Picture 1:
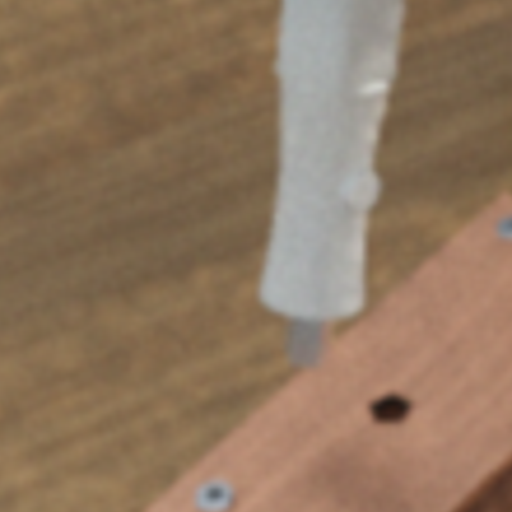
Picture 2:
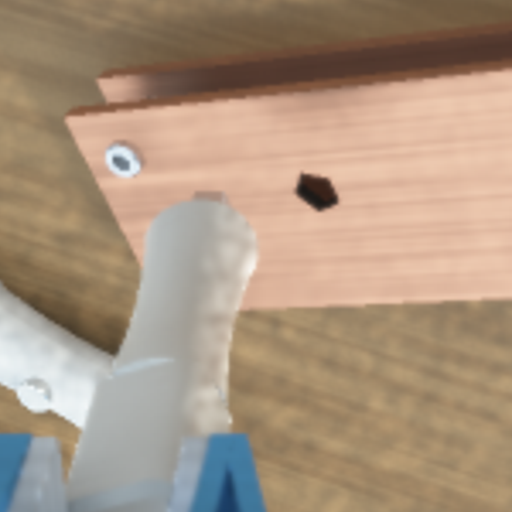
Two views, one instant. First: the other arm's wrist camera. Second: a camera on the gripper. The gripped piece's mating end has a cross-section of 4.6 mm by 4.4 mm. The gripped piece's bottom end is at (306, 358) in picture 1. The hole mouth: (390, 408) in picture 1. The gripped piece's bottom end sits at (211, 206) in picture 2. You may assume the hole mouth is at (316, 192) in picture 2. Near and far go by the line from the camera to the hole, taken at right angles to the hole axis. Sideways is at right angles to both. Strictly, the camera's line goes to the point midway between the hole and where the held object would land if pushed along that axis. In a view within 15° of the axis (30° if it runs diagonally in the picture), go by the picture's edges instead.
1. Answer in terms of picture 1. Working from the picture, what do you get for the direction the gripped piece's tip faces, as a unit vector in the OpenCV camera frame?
[-0.14, 0.83, 0.54]

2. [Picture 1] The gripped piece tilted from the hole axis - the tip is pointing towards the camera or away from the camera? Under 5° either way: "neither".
towards

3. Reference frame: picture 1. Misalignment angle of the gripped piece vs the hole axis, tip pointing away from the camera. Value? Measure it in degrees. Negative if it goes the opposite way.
-16

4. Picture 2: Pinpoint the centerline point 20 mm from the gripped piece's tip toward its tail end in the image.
(181, 330)

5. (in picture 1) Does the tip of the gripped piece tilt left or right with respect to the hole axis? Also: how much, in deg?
14° left

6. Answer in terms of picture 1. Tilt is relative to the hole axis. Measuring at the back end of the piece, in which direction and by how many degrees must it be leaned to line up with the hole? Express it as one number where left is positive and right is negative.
+14°

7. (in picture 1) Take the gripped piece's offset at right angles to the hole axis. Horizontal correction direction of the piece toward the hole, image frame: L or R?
R

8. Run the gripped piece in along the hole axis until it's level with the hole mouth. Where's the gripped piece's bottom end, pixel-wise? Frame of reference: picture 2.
(249, 152)

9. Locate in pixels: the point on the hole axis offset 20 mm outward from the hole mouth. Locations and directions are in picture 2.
(230, 325)

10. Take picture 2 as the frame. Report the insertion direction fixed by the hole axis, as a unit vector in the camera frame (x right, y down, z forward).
[0.33, -0.52, 0.79]

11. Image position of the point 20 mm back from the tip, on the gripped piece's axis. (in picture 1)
(324, 178)

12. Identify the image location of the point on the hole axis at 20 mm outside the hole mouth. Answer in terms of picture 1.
(369, 264)

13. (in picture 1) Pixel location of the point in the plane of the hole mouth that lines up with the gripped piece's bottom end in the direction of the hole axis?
(316, 420)
